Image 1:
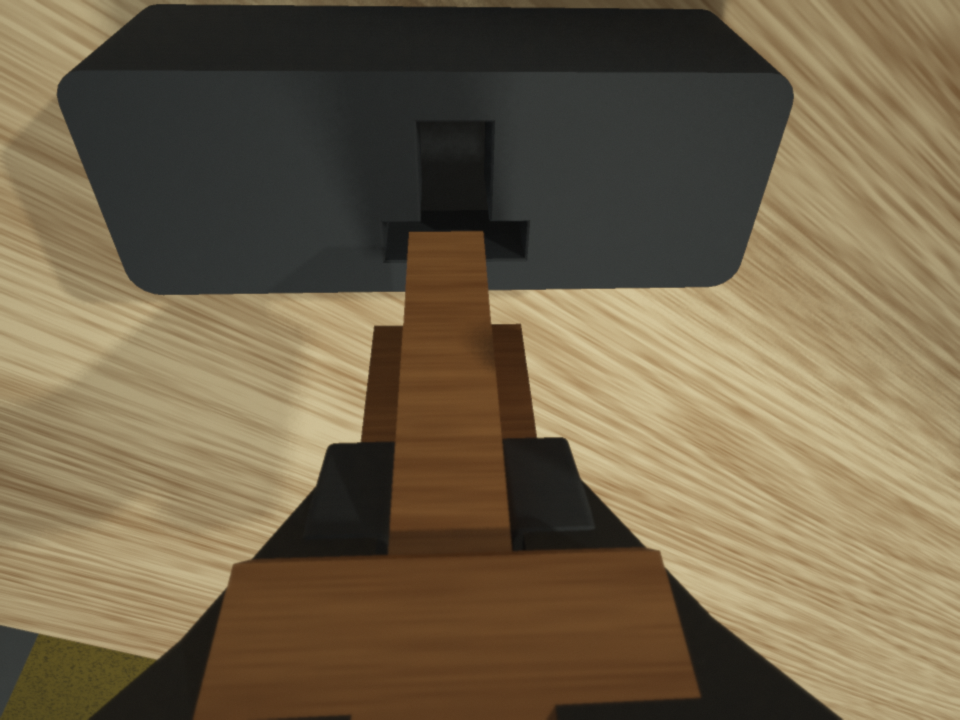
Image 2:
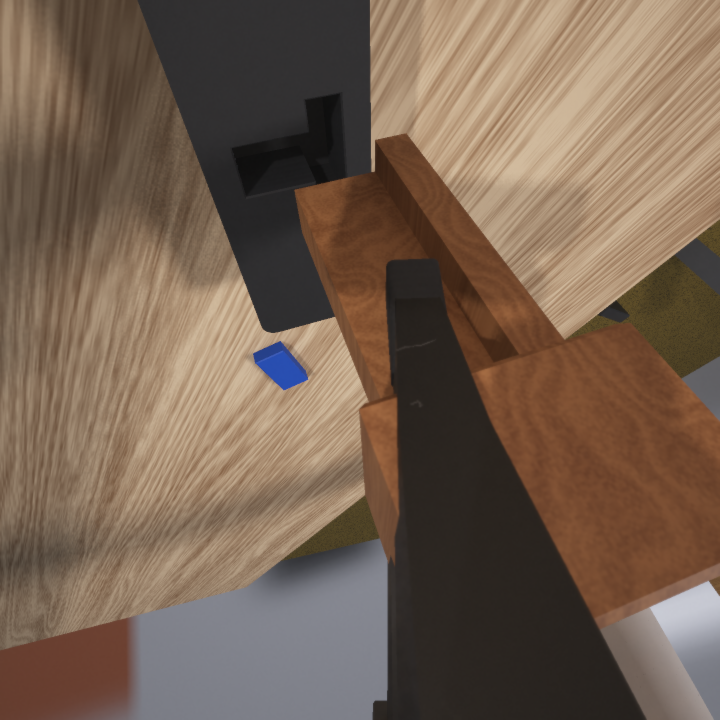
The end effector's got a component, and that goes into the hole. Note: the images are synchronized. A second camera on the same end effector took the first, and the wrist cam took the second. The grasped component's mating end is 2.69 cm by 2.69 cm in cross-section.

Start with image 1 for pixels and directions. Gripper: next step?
Shift the component 2 mm to the right and 10 mm toward the viewer. Then slide it straight in.
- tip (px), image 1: (447, 294)
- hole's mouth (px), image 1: (454, 196)
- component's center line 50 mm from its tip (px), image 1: (450, 535)
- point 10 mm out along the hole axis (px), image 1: (456, 224)
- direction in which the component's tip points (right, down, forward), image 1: [-0.05, -0.67, 0.74]
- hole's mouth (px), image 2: (293, 163)
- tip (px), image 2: (350, 197)
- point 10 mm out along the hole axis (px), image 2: (302, 184)
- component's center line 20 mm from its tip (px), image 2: (377, 249)
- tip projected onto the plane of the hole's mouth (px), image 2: (331, 161)
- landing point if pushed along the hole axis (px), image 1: (446, 244)
